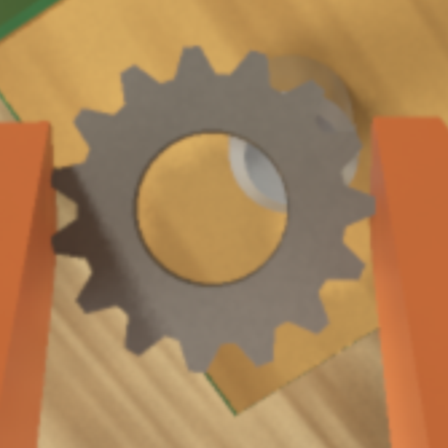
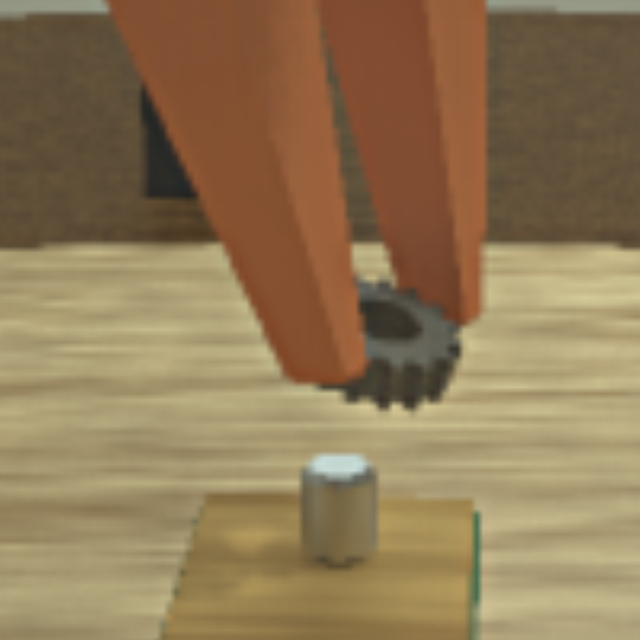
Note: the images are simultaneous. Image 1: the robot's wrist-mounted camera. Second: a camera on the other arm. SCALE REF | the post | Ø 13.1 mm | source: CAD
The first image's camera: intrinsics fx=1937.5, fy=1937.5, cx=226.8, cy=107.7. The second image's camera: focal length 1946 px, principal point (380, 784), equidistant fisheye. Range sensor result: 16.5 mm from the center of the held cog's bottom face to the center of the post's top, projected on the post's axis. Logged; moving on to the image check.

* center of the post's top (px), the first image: (294, 157)
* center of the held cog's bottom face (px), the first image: (212, 208)
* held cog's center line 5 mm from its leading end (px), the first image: (211, 208)
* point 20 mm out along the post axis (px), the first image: (300, 225)
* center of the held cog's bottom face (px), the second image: (368, 363)
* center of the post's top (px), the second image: (338, 464)
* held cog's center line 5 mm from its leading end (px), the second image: (376, 339)
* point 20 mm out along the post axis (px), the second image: (338, 356)
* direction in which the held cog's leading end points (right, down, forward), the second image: [-0.26, 0.68, 0.68]
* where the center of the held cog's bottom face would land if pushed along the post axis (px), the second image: (368, 451)
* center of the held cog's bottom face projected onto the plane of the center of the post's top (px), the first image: (214, 153)
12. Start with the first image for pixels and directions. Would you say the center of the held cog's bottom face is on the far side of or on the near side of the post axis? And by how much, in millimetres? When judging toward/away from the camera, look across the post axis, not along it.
near side, 0.5 mm
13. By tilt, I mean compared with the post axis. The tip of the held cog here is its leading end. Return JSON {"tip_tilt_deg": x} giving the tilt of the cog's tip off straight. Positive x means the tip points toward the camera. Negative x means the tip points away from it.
{"tip_tilt_deg": -19}
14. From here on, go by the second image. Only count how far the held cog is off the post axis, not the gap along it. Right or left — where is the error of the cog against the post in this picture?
Right
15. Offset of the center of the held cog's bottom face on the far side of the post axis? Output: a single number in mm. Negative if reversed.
6.1
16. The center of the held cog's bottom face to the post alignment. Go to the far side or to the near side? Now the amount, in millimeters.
near side, 6.1 mm
